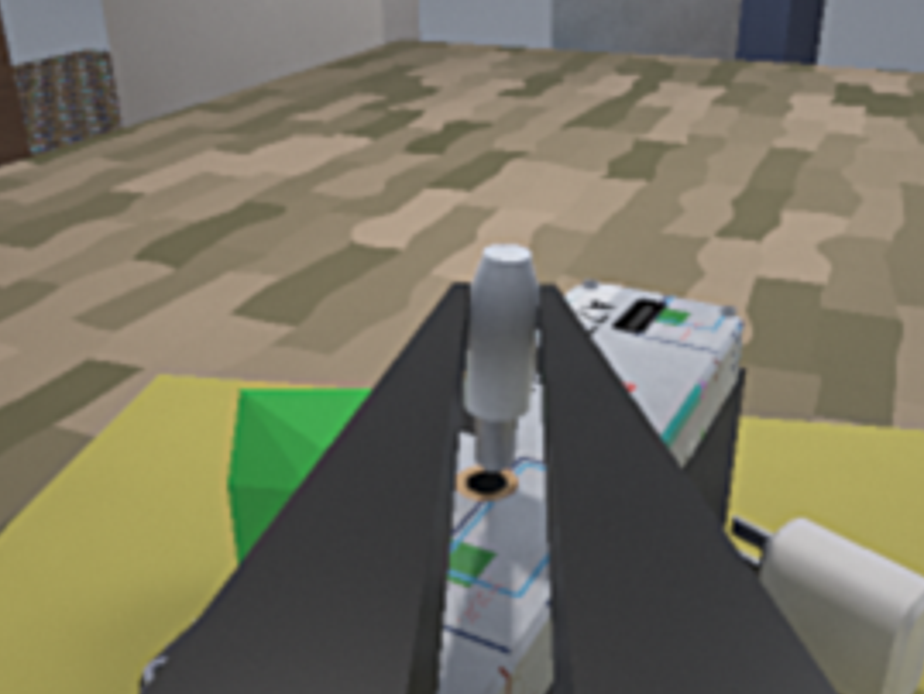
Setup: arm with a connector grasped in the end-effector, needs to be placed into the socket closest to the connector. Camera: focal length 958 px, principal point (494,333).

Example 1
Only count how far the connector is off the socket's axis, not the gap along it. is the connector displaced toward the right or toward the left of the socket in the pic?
toward the right
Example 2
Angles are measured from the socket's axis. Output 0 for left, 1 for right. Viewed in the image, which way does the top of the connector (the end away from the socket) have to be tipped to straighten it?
0
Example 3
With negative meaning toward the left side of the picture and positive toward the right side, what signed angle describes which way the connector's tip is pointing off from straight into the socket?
-3°
